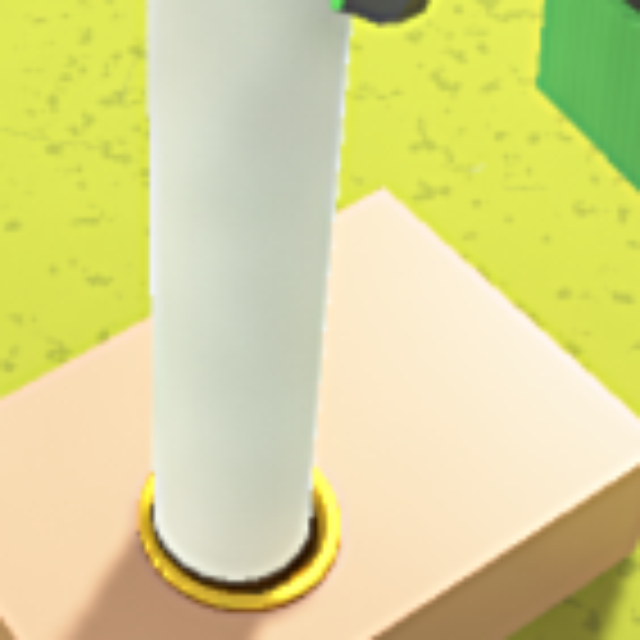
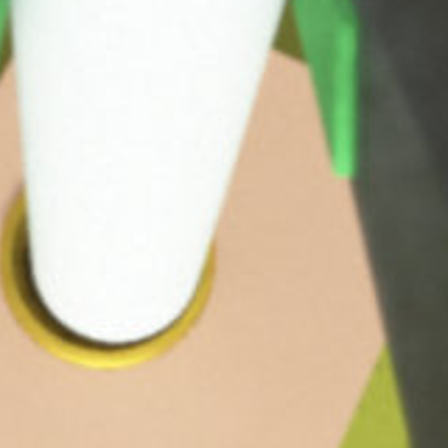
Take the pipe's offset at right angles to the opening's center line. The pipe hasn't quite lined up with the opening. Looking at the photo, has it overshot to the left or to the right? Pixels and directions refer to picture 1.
It has overshot to the left.
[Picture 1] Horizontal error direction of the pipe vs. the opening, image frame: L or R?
L
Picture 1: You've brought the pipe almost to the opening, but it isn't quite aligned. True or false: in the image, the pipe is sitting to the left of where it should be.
True
